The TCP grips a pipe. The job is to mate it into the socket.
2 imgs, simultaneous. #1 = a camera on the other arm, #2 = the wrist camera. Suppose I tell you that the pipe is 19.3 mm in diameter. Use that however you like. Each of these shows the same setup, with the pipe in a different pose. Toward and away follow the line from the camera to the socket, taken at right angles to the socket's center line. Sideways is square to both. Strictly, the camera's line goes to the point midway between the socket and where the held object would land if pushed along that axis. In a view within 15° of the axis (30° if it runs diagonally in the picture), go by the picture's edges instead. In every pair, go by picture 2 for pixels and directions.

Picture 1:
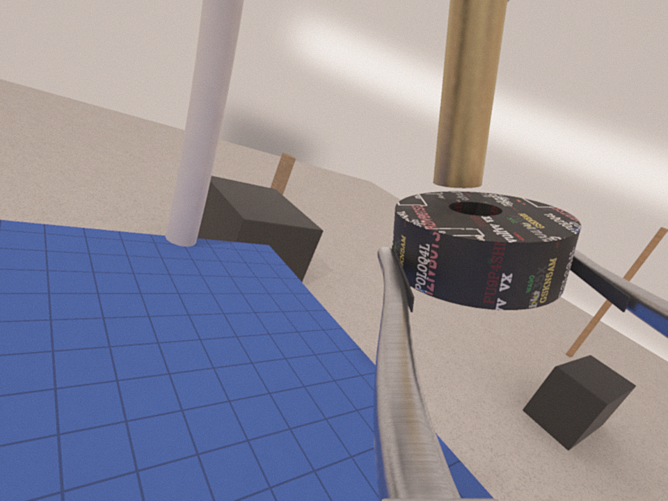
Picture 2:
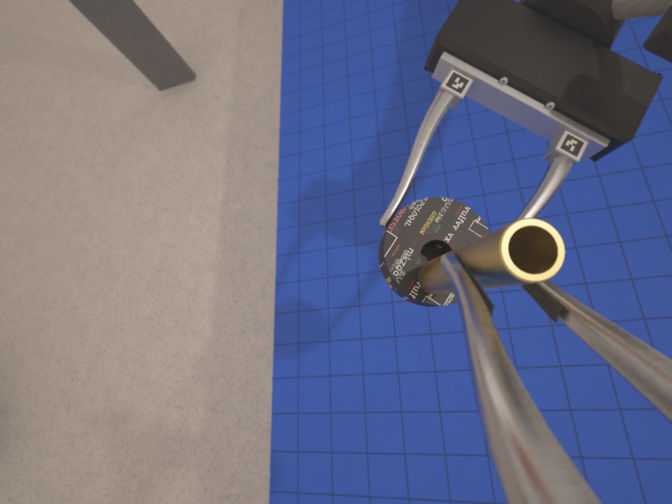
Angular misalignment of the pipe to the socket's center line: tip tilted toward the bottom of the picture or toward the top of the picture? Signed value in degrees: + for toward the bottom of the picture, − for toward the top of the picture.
-1

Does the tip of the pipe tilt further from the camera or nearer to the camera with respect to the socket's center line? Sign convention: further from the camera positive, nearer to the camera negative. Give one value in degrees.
1
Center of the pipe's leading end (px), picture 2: (435, 277)
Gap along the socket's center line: 0.007 m

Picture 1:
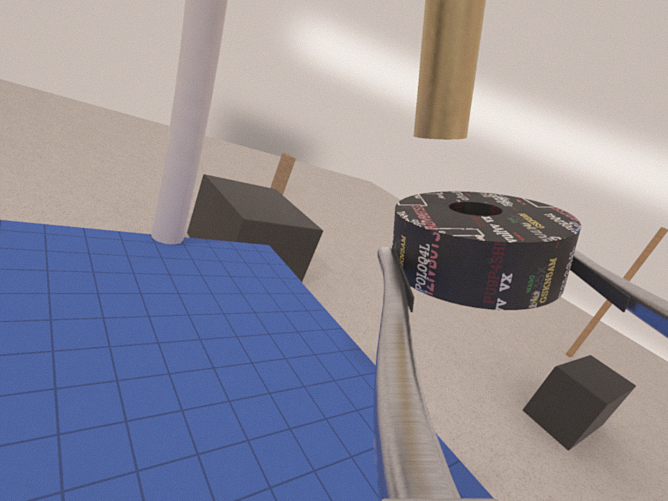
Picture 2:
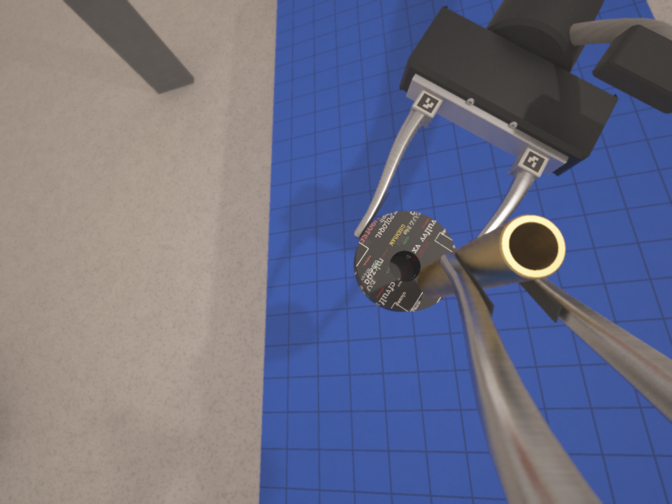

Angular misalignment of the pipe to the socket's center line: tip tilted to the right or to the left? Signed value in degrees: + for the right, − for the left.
0

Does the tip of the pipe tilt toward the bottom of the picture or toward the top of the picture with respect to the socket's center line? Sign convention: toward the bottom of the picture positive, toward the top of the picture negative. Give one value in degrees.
0
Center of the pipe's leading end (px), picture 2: (434, 280)
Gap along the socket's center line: 0.026 m

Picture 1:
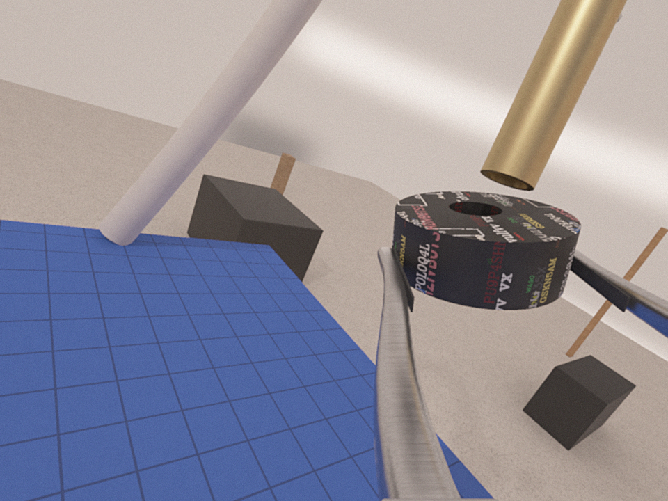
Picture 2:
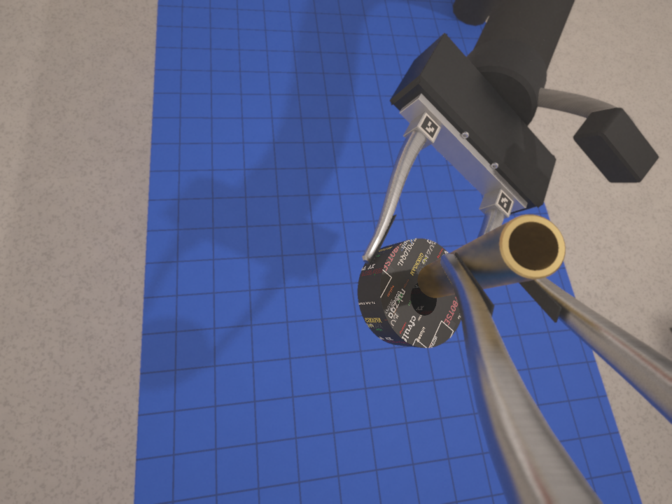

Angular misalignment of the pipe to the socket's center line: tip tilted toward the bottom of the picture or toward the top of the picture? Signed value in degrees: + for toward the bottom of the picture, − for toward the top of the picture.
3

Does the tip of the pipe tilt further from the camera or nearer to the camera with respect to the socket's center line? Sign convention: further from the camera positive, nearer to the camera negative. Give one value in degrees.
27
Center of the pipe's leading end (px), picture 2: (434, 280)
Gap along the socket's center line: 0.012 m
